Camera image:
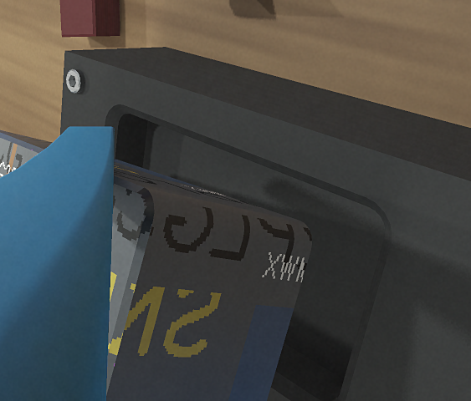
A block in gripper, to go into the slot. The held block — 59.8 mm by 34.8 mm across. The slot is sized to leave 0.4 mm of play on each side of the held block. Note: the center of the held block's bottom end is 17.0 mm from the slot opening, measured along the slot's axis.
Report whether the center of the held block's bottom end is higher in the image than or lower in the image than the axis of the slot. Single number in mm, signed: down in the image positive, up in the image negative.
2.8
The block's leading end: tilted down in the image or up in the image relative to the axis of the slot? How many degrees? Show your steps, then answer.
Leading end at [152, 282]
10 mm back along its center line: [101, 276]
If it were straight, that would be at [105, 299]
The difference has a component of 23.3 px up in the image
At about 6.5 px/mm, that's 23.3 / 6.5 = 3.6 mm
Its rear end leans asin(3.6 / 10) = 21° that way, so its leading end points down in the image
So: 21° down
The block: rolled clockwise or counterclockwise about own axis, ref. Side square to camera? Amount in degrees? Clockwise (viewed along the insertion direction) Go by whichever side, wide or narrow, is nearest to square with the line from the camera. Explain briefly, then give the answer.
Across its leading end, its midline runs from [127, 376] to [179, 184]
Square to the camera, that would run from [142, 385] to [163, 182]
So it's rolled about 15° clockwise
So: 15° clockwise
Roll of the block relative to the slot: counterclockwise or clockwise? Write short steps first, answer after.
Across its leading end, its midline runs from [127, 376] to [179, 184]
Matched to the slot, that would run from [120, 369] to [187, 188]
So it's rolled about 8° counterclockwise
So: counterclockwise
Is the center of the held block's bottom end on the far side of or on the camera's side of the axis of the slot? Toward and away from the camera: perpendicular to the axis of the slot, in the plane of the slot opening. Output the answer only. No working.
camera's side
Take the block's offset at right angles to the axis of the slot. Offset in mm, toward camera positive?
2.1 mm
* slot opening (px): [207, 245]
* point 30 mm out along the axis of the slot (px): [77, 290]
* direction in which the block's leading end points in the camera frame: [0.82, 0.16, 0.55]
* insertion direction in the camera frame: [0.74, -0.19, 0.64]
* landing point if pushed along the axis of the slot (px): [220, 256]
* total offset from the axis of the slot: 3.5 mm
